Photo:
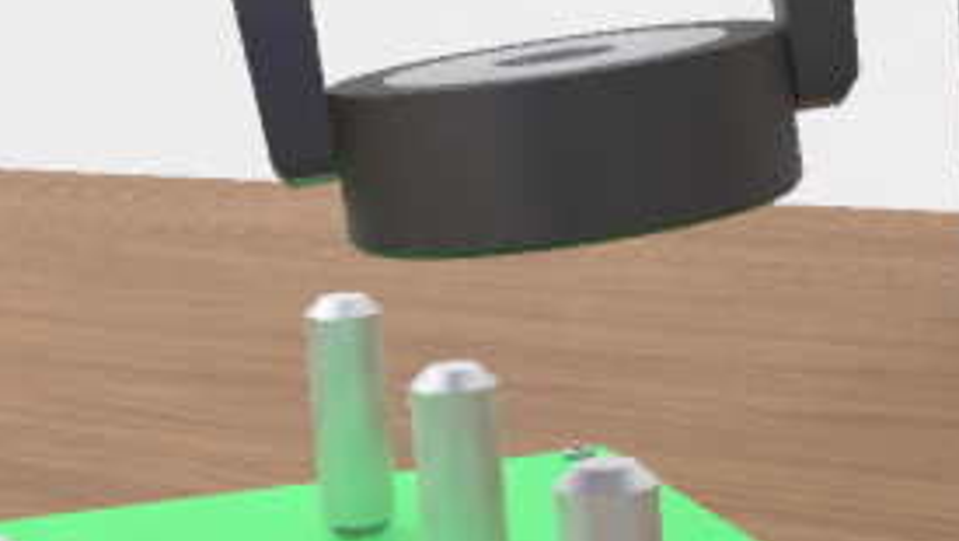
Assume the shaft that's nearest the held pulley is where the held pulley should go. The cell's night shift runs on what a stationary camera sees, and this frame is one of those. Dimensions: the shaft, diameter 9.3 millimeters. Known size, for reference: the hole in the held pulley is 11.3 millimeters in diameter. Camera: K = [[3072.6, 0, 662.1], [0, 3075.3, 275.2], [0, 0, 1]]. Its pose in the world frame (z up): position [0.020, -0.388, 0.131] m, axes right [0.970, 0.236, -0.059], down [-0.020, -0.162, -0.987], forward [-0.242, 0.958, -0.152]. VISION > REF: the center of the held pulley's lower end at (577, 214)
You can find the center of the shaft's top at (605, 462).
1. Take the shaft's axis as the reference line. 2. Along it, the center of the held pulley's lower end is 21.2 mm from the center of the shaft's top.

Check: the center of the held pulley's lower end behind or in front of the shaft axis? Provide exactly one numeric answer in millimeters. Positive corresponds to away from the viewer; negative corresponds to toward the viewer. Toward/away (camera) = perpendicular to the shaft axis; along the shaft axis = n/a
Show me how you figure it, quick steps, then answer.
Lower end at (577, 214), shaft at (605, 462)
Gap along the axis ≈ 21.2 mm
Pushed straight on, it lands at (592, 448)
Its miss has a component of 15.2 px away from the viewer
Scale that way ≈ 2.35 px/mm
Offset = 15.2 / 2.35 = 6.5 mm
=> 6.5

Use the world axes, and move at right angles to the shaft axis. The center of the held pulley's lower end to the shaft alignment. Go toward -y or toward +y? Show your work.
Move to the right ≈ 1.0 mm, along [0.96, 0.27, 0.00]
Move away from the viewer ≈ -6.4 mm, along [-0.27, 0.96, 0.00]
y: 1.0 × 0.27 + -6.4 × 0.96 = -5.9 mm
=> -y

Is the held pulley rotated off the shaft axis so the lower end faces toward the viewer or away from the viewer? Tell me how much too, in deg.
0°

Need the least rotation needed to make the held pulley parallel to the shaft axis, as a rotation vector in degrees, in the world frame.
[-2, 4, 0]

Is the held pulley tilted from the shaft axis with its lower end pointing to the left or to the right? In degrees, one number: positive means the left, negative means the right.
-5

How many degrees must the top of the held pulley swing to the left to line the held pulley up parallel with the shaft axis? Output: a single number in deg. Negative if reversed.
-5

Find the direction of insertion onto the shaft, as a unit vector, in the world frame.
[0.00, 0.00, -1.00]

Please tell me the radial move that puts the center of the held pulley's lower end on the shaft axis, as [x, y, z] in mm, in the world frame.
[2.7, -5.9, 0.0]

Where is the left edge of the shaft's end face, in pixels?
(573, 464)

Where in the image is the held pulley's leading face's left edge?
(351, 246)

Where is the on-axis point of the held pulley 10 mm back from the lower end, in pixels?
(561, 102)

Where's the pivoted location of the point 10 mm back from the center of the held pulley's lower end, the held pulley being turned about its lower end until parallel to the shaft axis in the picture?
(570, 101)
